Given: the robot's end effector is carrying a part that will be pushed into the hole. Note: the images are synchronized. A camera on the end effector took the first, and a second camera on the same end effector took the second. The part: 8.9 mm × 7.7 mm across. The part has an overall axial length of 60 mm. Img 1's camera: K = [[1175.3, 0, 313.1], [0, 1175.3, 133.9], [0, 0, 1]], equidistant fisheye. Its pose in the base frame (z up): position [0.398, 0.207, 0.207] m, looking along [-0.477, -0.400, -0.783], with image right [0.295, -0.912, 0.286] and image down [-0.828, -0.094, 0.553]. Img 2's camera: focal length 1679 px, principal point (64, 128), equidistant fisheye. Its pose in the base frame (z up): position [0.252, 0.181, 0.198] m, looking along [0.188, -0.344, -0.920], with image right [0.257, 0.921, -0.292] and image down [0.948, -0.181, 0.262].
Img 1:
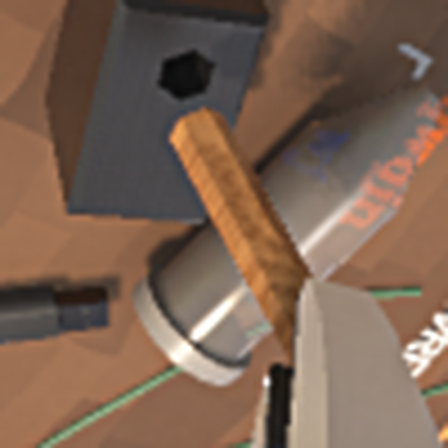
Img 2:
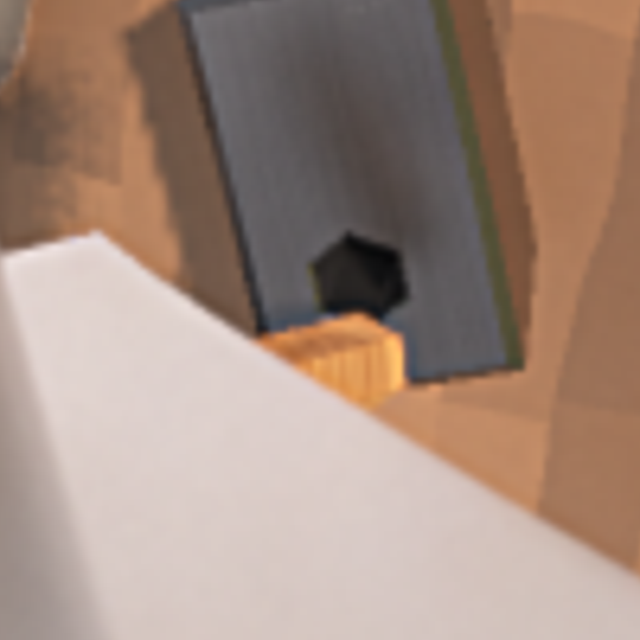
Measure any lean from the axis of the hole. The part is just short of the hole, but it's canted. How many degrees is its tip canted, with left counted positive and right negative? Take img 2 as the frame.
-25°
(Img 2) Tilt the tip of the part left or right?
Left
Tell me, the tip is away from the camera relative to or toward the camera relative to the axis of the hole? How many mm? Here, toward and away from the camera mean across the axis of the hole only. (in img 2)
0.0 mm
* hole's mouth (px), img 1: (187, 77)
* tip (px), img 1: (196, 125)
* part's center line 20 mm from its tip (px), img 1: (252, 229)
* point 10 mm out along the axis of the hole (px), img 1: (199, 108)
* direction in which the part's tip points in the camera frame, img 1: [-0.46, -0.77, 0.45]
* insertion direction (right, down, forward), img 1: [-0.29, -0.55, 0.78]
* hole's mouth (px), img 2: (359, 283)
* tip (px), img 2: (365, 363)
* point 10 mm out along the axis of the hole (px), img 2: (345, 319)
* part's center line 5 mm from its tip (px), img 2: (337, 371)
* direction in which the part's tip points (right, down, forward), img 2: [0.63, -0.02, 0.78]
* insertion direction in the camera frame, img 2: [0.29, -0.26, 0.92]
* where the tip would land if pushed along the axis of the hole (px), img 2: (387, 293)
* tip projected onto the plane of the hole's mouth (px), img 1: (174, 67)
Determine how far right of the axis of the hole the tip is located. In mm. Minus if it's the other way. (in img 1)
-1.4
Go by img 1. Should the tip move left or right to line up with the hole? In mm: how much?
1.4 mm right
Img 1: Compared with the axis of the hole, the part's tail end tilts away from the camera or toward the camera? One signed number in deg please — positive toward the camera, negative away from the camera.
-24
